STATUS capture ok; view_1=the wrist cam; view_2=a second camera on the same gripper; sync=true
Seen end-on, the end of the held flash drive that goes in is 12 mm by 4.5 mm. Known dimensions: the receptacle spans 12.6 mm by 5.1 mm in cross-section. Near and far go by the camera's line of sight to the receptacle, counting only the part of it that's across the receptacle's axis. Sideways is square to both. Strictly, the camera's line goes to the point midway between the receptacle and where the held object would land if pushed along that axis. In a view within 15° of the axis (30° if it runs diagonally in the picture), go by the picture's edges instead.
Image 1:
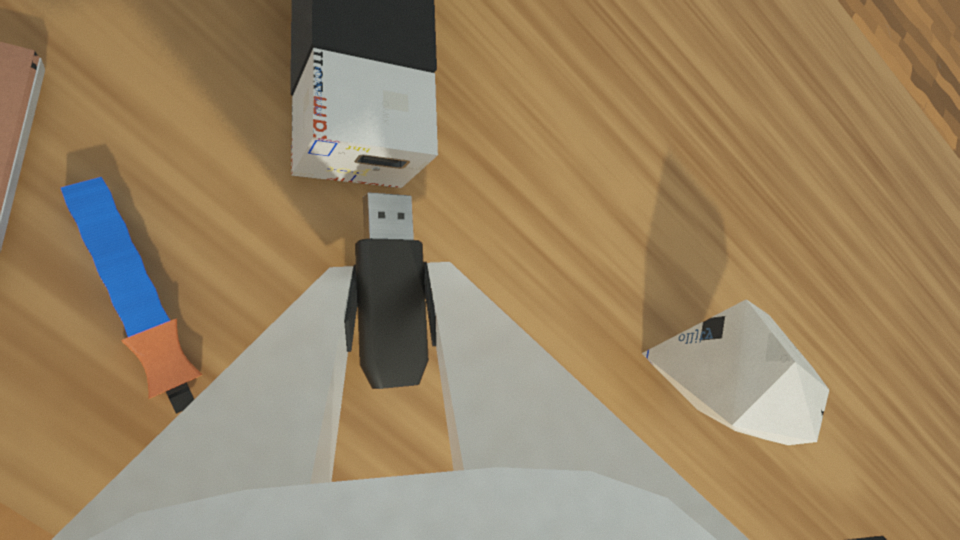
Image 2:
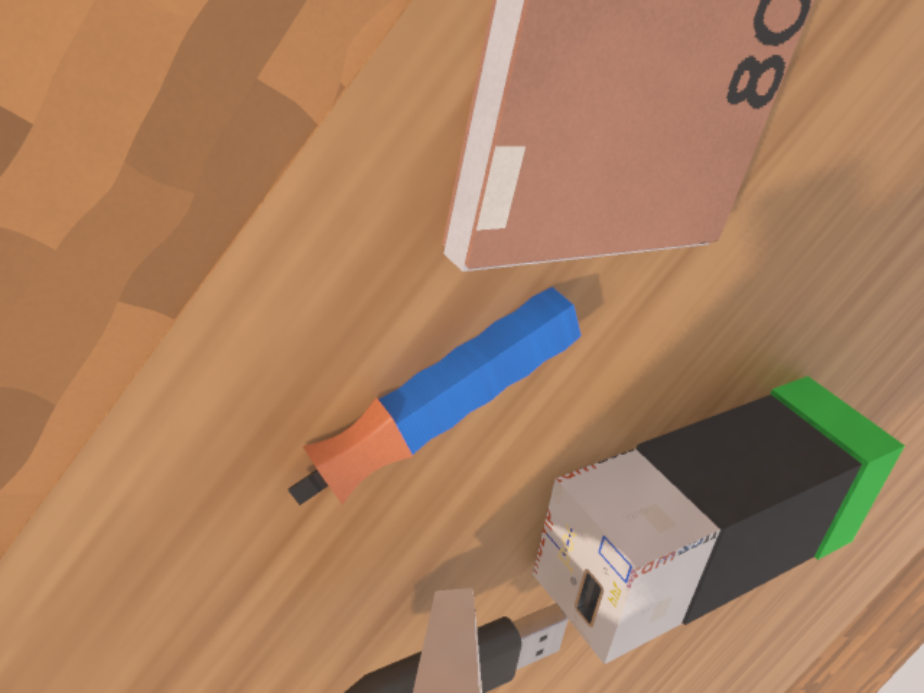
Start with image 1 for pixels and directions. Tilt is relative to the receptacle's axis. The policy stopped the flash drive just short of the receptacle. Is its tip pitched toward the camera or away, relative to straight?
Its tip is pitched toward the camera.

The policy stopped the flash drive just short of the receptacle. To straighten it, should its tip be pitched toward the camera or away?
Its tip should be pitched away from the camera.

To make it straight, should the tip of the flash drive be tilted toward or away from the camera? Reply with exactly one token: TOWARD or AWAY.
AWAY

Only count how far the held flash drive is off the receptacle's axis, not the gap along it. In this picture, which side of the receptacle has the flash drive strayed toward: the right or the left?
It has strayed toward the right.

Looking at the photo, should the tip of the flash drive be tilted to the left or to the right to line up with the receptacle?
To the right.

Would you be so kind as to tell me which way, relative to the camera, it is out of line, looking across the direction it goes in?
Toward the camera
